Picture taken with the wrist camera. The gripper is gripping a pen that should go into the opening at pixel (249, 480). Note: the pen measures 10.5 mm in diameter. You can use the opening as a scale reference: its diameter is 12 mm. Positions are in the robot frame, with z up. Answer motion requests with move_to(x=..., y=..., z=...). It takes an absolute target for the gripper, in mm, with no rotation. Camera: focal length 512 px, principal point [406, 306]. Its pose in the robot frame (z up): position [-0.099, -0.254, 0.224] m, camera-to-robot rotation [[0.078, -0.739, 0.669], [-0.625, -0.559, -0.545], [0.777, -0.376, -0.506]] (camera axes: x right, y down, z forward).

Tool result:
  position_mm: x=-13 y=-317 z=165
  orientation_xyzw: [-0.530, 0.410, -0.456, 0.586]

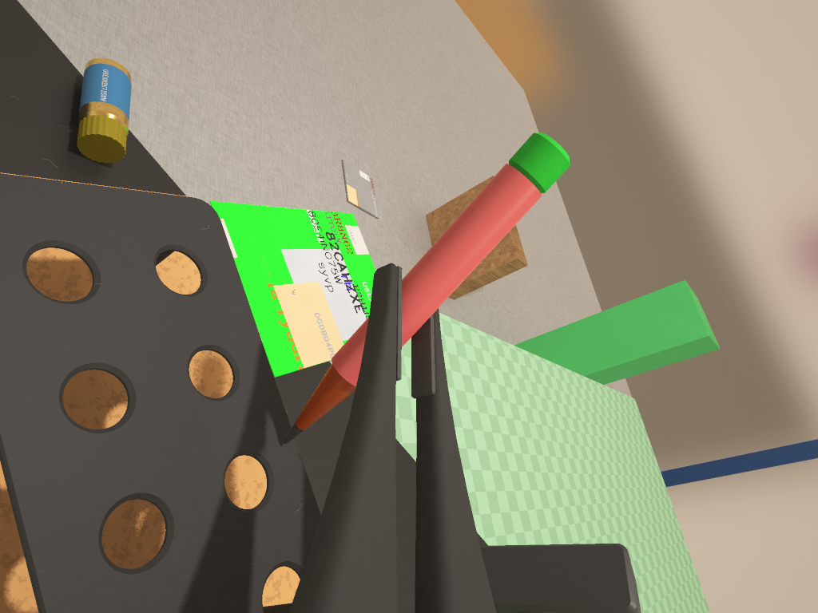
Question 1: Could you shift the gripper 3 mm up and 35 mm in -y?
move_to(x=-13, y=-352, z=168)
